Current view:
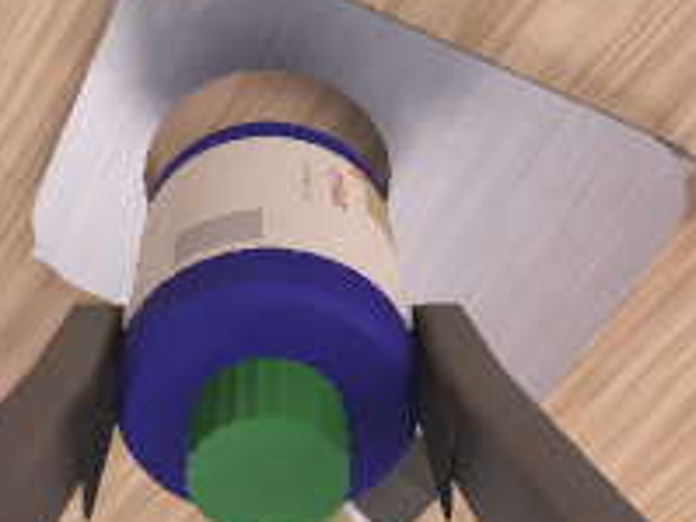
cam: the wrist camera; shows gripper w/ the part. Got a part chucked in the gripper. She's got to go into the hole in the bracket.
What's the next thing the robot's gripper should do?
It's lined up and straight, so slide it straight in.
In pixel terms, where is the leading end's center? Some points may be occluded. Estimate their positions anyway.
(267, 224)
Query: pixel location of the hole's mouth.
(267, 183)
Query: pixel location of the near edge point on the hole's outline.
(267, 69)
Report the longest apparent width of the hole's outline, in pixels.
246 px
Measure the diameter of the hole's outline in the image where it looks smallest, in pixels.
214 px
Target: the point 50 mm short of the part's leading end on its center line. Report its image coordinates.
(267, 407)
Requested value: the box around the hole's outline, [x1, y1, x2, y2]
[144, 69, 390, 284]
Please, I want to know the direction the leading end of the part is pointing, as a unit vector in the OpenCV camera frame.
[0.00, -0.49, 0.87]
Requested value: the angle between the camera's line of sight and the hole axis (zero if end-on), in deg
30°
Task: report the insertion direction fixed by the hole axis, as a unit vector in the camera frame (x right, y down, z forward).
[0.00, -0.49, 0.87]
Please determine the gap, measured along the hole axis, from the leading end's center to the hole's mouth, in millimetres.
14 mm
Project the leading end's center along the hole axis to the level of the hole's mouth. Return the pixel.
(267, 185)
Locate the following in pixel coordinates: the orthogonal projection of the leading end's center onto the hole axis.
(267, 221)
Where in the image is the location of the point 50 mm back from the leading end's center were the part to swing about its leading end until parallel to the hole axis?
(267, 407)
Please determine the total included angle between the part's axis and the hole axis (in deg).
0°
